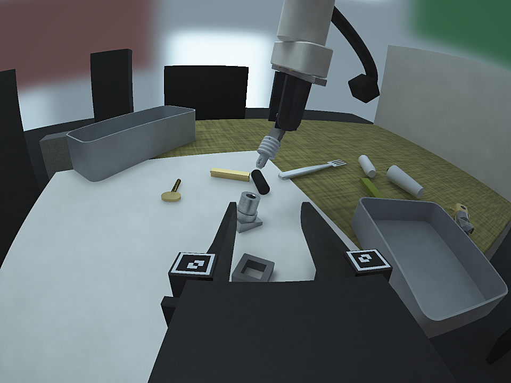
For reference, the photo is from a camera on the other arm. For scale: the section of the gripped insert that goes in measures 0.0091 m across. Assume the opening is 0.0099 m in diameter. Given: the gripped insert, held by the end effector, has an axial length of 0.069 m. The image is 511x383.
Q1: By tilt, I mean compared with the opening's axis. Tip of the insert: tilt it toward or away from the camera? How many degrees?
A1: Away, 29°
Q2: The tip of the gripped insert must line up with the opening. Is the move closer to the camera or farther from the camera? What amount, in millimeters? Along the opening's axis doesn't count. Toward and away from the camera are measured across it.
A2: Unclear from this view: somewhere between 3.0 mm closer and 9.0 mm farther. A closer look or another angle would help.
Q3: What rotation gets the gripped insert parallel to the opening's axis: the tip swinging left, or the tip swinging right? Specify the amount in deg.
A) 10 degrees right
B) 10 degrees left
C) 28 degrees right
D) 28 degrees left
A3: A
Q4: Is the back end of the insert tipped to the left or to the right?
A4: right
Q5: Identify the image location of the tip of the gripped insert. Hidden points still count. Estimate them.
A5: (258, 167)
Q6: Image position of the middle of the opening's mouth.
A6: (251, 196)
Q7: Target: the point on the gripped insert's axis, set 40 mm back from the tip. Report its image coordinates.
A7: (276, 133)
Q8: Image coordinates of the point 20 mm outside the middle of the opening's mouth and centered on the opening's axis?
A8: (256, 177)
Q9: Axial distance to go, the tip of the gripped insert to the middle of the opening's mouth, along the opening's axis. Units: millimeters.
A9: 30.3 mm
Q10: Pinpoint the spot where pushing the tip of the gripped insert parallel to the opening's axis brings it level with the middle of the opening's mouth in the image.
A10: (249, 195)
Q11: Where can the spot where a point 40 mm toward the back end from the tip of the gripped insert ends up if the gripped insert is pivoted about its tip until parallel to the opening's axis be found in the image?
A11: (270, 128)
